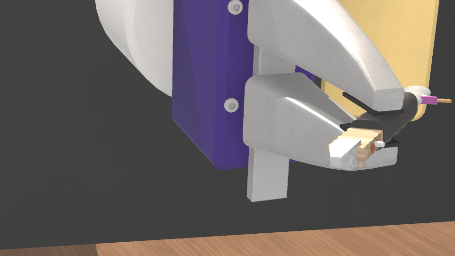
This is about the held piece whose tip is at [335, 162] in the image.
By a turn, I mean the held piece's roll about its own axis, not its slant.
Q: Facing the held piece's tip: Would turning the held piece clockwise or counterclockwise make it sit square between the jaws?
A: Clockwise
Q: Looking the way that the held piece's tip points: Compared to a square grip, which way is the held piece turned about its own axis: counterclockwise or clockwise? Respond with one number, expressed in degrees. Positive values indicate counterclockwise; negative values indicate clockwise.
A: -7
